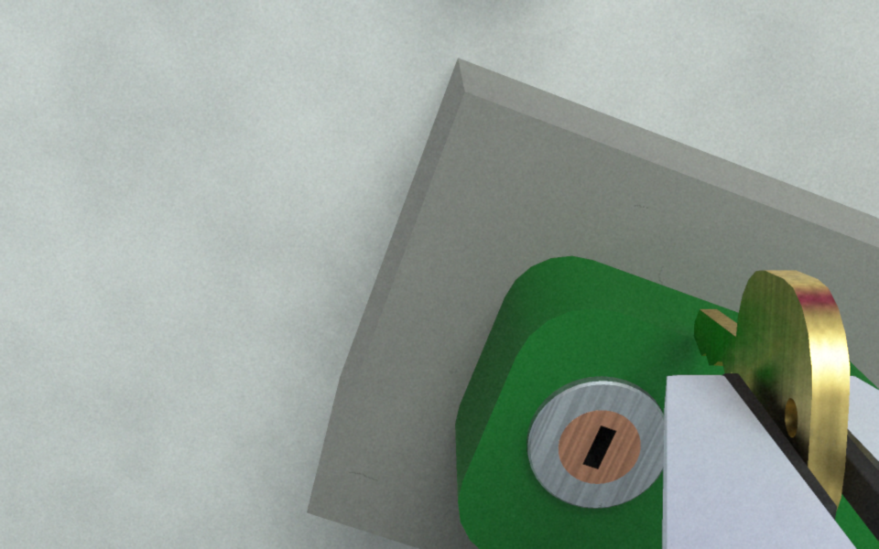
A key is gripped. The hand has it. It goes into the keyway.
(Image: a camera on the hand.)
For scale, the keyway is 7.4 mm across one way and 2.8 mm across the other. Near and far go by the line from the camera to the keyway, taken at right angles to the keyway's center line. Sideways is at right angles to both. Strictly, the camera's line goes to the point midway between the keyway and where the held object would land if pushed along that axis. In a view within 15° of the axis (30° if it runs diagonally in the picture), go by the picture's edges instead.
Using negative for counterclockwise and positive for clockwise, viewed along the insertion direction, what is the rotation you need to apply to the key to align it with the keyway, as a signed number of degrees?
+20°
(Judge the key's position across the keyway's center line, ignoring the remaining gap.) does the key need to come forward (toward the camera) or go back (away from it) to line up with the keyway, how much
back, 12 mm
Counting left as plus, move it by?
22 mm
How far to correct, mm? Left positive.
22 mm
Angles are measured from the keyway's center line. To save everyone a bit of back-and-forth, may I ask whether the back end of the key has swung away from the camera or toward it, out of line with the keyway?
Toward
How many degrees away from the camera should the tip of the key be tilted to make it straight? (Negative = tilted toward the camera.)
-10°
